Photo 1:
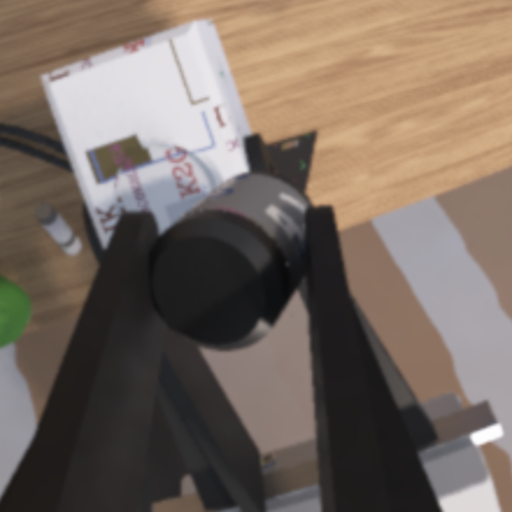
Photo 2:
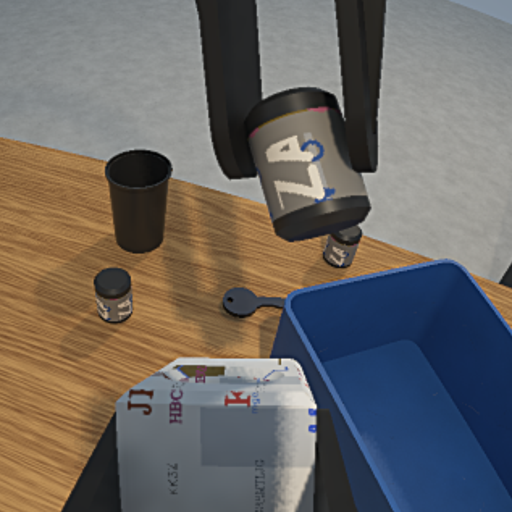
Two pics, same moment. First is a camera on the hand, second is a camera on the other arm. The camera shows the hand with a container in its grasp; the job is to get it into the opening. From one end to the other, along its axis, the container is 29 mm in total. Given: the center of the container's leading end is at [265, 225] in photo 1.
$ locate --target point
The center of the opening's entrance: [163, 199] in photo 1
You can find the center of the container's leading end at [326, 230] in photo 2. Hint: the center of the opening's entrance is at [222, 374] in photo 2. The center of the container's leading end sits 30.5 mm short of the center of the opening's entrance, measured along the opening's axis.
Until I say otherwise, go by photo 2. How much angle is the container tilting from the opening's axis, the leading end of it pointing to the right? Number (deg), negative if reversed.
16
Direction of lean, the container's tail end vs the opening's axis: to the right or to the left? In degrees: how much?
left, 16°
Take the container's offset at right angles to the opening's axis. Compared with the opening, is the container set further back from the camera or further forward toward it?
Further forward
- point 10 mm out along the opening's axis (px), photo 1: [156, 210]
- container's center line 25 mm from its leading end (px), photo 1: [216, 281]
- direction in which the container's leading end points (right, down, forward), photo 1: [0.26, -0.16, 0.95]
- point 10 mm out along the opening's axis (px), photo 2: [222, 328]
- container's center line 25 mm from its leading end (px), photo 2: [293, 120]
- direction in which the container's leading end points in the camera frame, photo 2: [0.27, 0.96, 0.05]
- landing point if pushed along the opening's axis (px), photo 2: [324, 378]
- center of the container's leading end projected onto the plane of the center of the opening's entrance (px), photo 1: [267, 187]
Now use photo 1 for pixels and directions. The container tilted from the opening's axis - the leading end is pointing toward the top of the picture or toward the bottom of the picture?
up
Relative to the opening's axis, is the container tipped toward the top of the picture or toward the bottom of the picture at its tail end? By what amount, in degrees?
down, 4°
